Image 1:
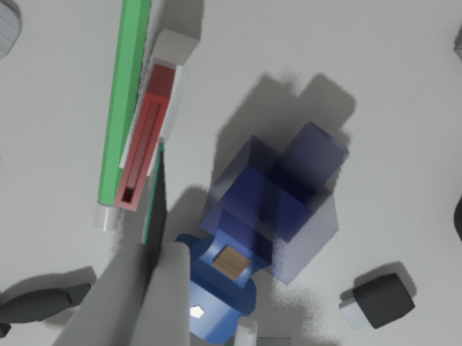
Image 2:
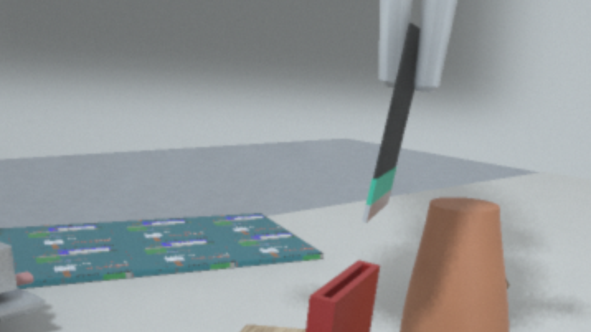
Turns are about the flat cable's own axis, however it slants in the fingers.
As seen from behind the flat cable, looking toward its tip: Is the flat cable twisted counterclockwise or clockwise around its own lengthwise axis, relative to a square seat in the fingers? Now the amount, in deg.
Clockwise, 12°
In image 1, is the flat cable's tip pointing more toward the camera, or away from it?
Away
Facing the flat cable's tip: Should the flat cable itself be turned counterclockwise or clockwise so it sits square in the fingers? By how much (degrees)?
Clockwise, 12°
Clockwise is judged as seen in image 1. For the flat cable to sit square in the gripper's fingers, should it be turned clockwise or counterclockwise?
Counterclockwise
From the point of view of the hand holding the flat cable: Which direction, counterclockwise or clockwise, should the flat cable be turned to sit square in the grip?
Counterclockwise
